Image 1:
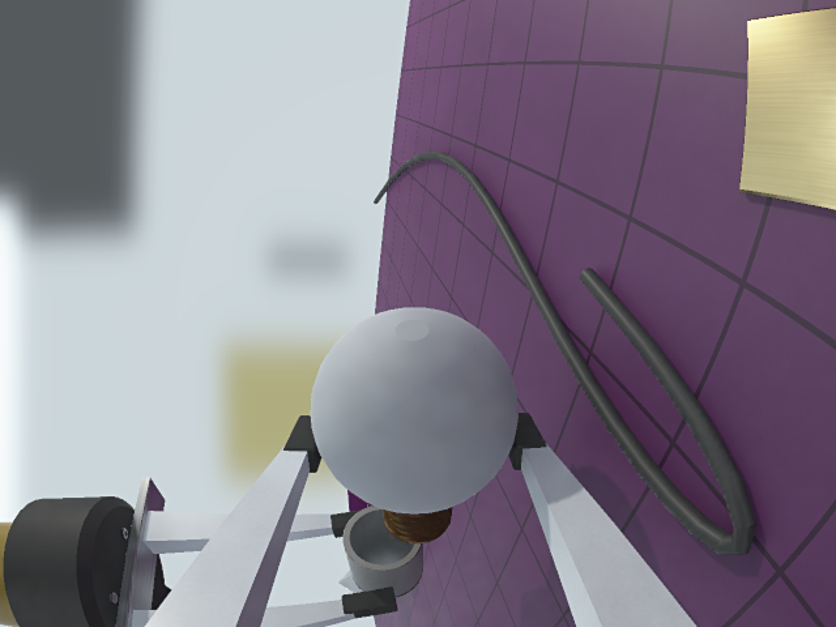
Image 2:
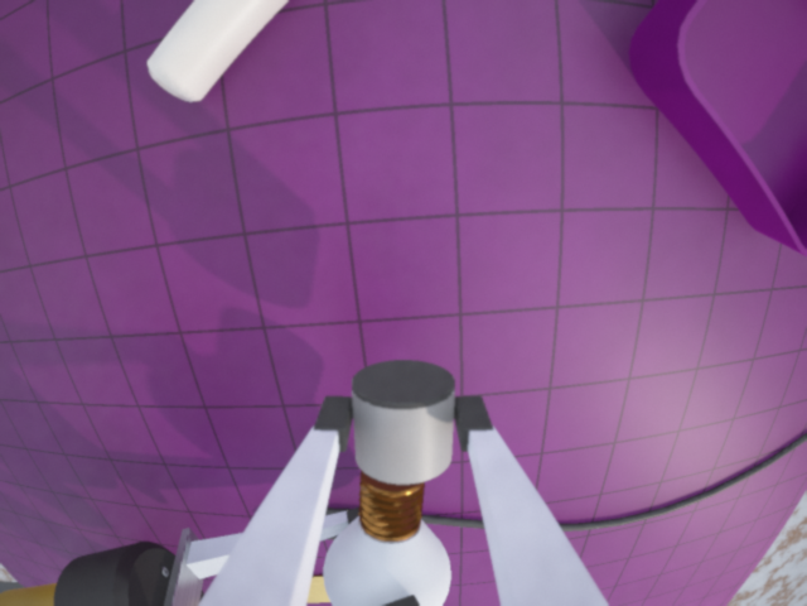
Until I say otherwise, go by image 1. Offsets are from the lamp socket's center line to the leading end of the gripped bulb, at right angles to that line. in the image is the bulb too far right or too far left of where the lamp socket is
too far right
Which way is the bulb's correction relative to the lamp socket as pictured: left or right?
Left
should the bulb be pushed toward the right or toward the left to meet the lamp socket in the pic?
toward the left
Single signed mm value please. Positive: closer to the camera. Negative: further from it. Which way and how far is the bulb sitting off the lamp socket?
2.4
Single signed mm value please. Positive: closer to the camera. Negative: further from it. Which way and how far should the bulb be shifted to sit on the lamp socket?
-2.4
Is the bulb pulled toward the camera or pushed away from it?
pulled
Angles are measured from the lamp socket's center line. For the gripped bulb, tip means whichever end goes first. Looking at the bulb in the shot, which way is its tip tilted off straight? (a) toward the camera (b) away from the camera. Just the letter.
b
